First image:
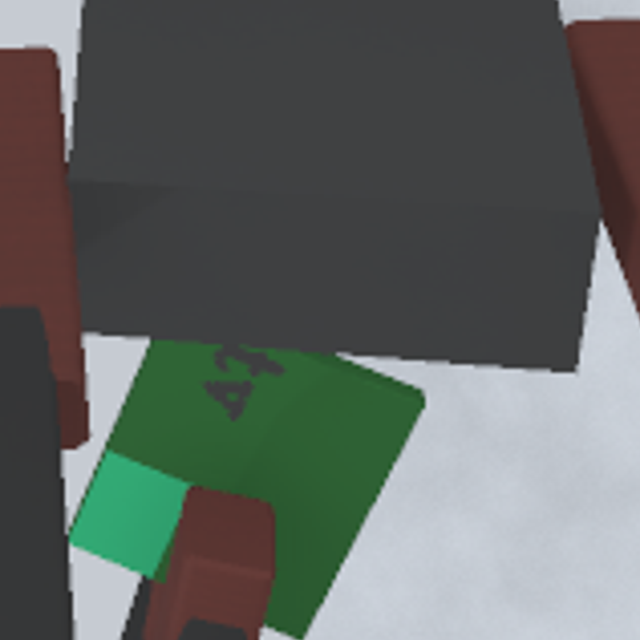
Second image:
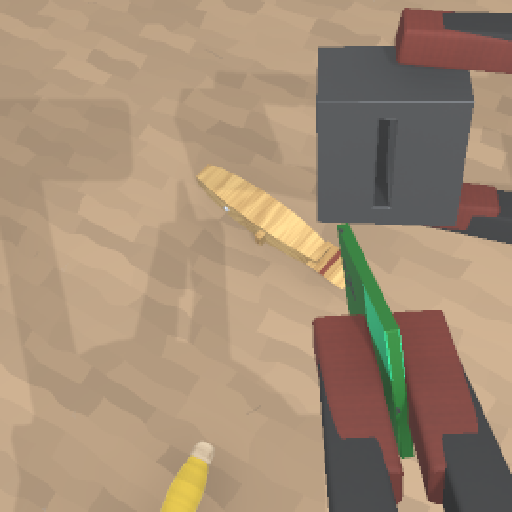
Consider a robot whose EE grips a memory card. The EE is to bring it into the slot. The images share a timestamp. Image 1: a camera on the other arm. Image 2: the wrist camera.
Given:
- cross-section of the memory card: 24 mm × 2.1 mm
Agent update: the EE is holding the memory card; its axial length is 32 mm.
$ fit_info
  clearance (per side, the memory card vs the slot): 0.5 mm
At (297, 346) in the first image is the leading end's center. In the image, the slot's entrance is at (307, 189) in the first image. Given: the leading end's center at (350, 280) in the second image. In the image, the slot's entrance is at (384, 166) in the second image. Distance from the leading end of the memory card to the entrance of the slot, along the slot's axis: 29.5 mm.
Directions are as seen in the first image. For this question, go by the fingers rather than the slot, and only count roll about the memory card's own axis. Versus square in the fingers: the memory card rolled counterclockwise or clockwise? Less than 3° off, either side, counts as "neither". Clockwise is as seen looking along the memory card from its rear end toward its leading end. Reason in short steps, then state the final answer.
Across its leading end, its midline runs from (171, 296) to (425, 396)
Square in the fingers, that would run from (171, 304) to (424, 388)
So it's rolled about 5° counterclockwise
=> counterclockwise
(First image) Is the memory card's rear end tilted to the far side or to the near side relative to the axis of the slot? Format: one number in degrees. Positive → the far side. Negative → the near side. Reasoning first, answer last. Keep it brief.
Leading end at (297, 346)
10 mm back along its center line: (259, 424)
If it were straight, that would be at (295, 412)
The difference has a component of 22.0 px to the near side
At about 9.37 px/mm, that's 22.0 / 9.37 = 2.3 mm
Its rear end leans asin(2.3 / 10) = 13° that way, so its leading end points to the far side
=> -13
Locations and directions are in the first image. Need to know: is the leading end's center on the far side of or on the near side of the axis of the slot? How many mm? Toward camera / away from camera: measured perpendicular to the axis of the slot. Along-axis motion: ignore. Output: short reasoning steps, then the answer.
The first image: leading end at (297, 346), slot at (307, 189)
The second image: leading end at (350, 280), slot at (384, 166)
Let g be the gap along the axis, d the offset away from the first image's camera, and s the offset to the right in the first image
s ≈ -0.4 mm
In the first image it looks 14.0 mm out along the axis: 0.65 g - 0.76 d = 14.0
In the second image it looks -6.8 mm across the axis (right is positive): -1.0 d - 0.02 s = -6.8
Solving: g = 29.5 mm, d = 6.8 mm
=> far side, 6.8 mm
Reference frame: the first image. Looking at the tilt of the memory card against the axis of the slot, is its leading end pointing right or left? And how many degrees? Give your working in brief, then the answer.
Leading end at (297, 346)
10 mm back along its center line: (259, 424)
If it were straight, that would be at (295, 412)
The difference has a component of 34.8 px left
At about 11.01 px/mm, that's 34.8 / 11.01 = 3.2 mm
Its rear end leans asin(3.2 / 10) = 19° that way, so its leading end points right
=> right, 19°
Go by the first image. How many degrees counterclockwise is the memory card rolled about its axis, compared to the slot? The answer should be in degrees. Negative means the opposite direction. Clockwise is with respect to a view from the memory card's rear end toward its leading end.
6
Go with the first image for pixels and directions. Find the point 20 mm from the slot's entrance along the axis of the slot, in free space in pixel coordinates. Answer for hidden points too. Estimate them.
(302, 345)
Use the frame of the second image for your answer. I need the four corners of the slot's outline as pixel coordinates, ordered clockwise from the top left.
(378, 120), (395, 120), (389, 207), (373, 207)
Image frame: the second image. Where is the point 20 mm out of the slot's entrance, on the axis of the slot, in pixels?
(387, 241)
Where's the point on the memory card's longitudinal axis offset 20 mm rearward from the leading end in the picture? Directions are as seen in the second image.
(379, 347)
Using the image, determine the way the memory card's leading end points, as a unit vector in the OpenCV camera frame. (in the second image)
[0.01, -0.39, 0.92]
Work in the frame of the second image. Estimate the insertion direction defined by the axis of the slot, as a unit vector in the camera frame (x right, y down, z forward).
[0.18, -0.68, 0.71]
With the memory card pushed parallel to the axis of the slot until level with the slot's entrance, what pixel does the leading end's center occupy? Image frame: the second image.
(349, 165)
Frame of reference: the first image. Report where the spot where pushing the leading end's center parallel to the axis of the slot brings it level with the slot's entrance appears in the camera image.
(303, 124)
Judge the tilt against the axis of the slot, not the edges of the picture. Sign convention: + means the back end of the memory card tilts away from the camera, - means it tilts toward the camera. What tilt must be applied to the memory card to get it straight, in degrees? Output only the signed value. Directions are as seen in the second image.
+19
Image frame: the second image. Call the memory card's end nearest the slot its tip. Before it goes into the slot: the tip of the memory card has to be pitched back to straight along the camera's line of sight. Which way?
Toward the lens
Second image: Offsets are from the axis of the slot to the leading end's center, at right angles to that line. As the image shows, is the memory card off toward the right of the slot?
No
